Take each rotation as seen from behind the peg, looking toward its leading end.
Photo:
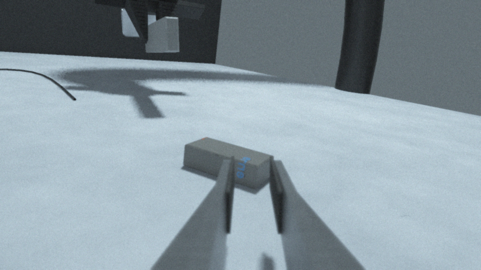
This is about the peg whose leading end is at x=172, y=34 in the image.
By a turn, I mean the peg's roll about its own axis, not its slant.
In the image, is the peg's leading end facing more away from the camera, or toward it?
toward

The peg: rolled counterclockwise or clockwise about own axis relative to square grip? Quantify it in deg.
5° clockwise

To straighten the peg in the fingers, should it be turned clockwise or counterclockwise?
counterclockwise
